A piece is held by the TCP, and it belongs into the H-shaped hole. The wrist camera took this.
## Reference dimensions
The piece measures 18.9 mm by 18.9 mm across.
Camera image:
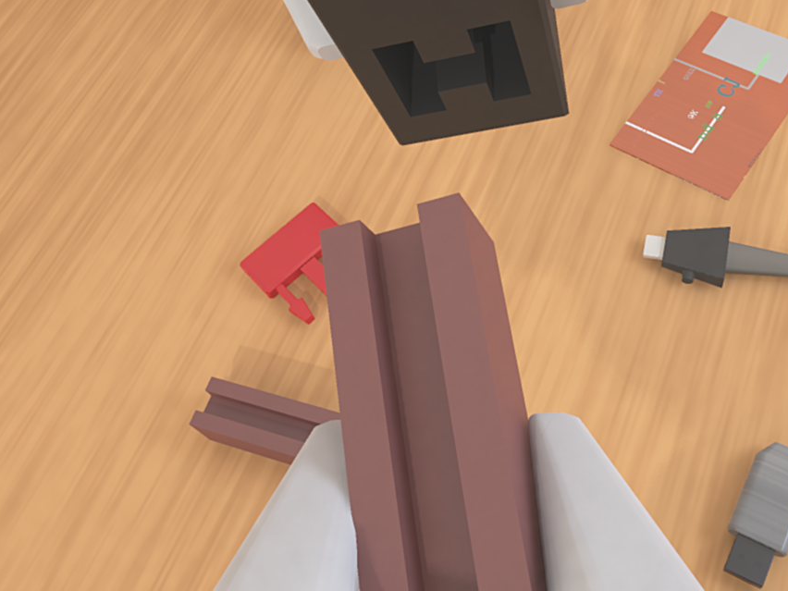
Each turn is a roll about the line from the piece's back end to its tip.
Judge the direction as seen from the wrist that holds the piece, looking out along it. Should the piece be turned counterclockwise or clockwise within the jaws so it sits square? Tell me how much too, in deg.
16° clockwise
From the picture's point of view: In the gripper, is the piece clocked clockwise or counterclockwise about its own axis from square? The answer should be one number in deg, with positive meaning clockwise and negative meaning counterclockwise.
-16
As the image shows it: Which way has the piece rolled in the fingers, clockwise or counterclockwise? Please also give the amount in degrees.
16° counterclockwise
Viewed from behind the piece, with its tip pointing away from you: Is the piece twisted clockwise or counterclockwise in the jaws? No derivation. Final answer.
counterclockwise
